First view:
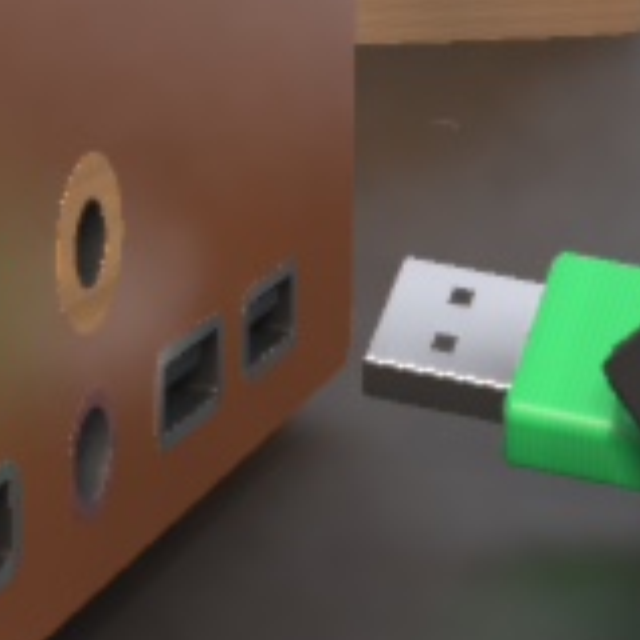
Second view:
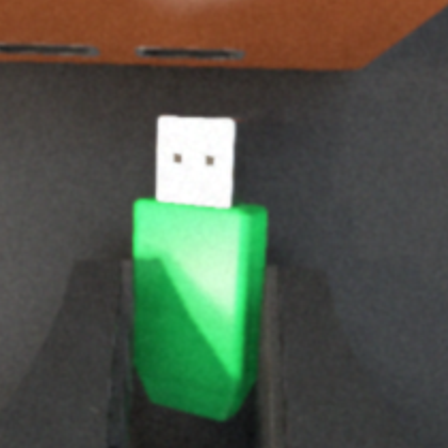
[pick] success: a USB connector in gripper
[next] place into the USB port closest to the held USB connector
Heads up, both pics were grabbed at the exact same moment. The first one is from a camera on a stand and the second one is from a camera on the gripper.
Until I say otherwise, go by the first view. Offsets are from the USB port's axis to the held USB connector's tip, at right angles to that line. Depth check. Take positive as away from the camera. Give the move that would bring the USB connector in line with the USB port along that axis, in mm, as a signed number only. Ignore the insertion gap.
-2.1
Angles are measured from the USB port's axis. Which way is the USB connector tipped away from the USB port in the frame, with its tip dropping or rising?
rising
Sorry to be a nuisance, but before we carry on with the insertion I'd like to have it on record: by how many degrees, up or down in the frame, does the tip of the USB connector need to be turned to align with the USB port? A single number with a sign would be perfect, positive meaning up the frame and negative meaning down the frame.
-7°
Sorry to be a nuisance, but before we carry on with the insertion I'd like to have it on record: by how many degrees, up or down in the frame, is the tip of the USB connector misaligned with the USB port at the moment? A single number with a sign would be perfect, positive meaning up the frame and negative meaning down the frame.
+7°
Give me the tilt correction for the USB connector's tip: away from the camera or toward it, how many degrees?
Away from the camera, 2°
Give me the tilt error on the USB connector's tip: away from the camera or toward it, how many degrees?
Toward the camera, 2°
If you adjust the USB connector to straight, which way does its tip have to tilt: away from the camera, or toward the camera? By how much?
Away from the camera, 2 degrees
